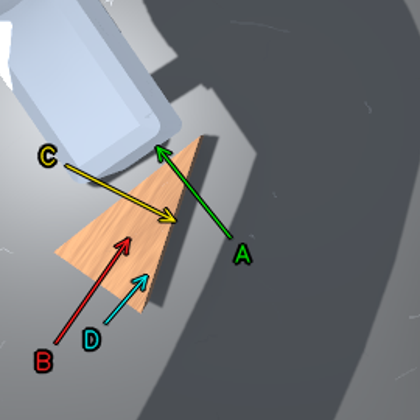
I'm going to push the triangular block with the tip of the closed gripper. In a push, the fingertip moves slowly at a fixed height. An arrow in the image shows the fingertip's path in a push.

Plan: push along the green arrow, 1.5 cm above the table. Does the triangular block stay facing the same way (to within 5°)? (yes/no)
no
